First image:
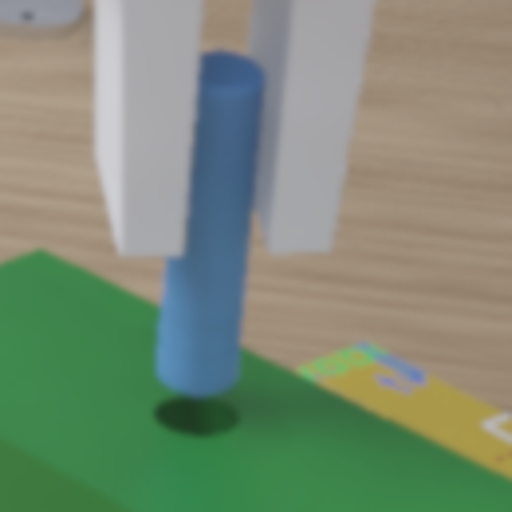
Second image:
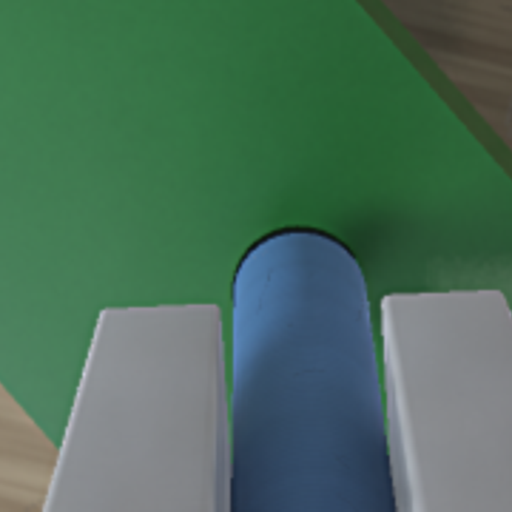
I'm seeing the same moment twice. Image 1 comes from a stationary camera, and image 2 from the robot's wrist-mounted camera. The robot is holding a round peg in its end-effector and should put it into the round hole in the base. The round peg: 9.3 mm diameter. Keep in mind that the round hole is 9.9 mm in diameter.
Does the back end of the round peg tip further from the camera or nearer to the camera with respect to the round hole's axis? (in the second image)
Further
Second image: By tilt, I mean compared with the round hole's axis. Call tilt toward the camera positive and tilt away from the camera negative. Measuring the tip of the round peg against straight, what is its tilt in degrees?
+9°
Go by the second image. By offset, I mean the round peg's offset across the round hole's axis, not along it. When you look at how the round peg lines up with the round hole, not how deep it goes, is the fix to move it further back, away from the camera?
Yes
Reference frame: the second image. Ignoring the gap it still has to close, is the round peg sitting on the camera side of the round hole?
Yes
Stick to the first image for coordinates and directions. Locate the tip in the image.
(196, 374)
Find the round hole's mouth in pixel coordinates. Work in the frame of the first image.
(196, 415)
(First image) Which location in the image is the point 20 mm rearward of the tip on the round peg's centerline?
(209, 232)
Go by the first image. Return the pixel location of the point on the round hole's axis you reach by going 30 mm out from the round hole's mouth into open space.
(212, 182)
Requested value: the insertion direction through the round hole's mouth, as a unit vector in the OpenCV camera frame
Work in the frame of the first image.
[0.01, 0.92, 0.39]
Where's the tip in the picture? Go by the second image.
(299, 290)
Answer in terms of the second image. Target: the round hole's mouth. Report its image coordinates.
(298, 291)
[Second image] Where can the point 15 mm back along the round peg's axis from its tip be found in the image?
(306, 394)
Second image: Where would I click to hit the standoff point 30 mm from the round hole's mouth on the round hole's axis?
(315, 444)
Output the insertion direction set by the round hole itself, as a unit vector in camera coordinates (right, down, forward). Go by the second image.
[0.03, -0.05, 1.00]
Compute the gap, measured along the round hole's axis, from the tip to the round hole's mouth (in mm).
5
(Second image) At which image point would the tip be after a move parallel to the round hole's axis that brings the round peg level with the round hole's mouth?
(297, 272)
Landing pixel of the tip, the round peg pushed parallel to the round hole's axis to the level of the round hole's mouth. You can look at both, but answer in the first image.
(194, 409)
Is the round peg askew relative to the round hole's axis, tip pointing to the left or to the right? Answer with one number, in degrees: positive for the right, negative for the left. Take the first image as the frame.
-1
